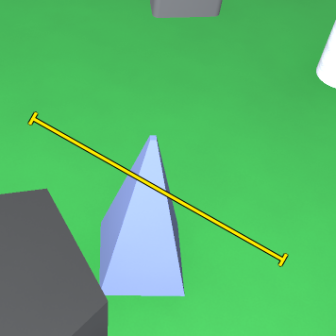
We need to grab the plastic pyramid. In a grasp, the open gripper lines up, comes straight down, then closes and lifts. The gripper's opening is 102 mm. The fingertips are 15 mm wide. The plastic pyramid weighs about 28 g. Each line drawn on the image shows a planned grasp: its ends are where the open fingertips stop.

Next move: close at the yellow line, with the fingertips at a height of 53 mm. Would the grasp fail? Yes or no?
No
